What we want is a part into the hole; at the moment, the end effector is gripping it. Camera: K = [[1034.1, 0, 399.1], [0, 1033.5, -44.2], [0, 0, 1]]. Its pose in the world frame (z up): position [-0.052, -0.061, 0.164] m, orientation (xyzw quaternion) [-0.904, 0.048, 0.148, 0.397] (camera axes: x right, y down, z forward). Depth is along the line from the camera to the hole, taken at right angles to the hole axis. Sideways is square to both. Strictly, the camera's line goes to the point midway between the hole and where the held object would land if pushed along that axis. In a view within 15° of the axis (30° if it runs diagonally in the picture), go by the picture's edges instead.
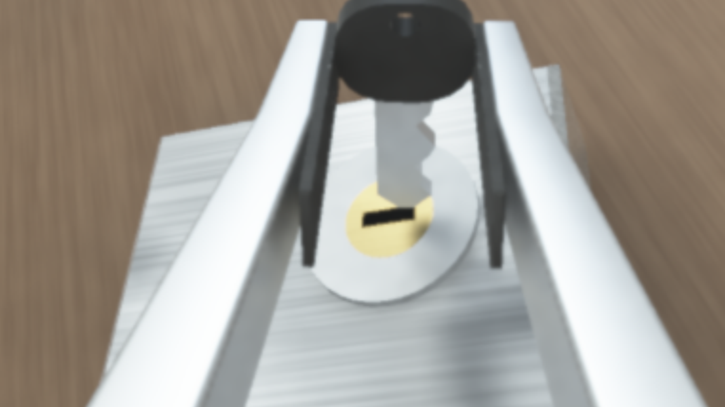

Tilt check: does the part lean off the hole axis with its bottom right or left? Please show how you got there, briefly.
Bottom at [406, 200]
30 mm back along its center line: [405, 64]
If it were straight, that would be at [340, 80]
The difference has a component of 63.8 px right
At about 7.23 px/mm, that's 63.8 / 7.23 = 8.8 mm
Its upper end leans asin(8.8 / 30) = 17° that way, so its bottom points left
Final answer: left
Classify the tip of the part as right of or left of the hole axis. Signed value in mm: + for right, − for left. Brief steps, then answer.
Bottom at [406, 200], hole at [388, 216]
Gap along the axis ≈ 4.0 mm
Pushed straight in, it lands at [413, 213]
Its miss has a component of 22.7 px right
Scale that way ≈ 6.29 px/mm
Offset = 22.7 / 6.29 = 3.6 mm
Final answer: 3.6
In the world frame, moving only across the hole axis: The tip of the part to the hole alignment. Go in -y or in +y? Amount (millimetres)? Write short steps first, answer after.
Move right ≈ -3.6 mm, along [0.90, 0.44, 0.00]
Move away from the camera ≈ 2.1 mm, along [-0.44, 0.90, 0.00]
y: -3.6 × 0.44 + 2.1 × 0.9 = 0.3 mm
Final answer: +y, 0.3 mm
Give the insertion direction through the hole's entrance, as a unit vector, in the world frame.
[0.00, 0.00, -1.00]
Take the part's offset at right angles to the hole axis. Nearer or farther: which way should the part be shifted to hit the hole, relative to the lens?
Farther
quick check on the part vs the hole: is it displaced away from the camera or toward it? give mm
toward the camera, 2.1 mm
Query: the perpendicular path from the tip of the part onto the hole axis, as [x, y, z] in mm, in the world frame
[-4.2, 0.3, 0.0]
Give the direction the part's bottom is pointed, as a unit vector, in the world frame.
[-0.30, -0.06, -0.95]
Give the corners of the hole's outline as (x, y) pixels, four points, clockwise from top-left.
[362, 212], [416, 203], [415, 220], [361, 228]
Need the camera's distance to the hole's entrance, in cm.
17.1 cm
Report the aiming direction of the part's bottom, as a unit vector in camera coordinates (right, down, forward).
[0.01, 0.78, 0.63]
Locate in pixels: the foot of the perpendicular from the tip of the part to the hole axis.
[380, 202]
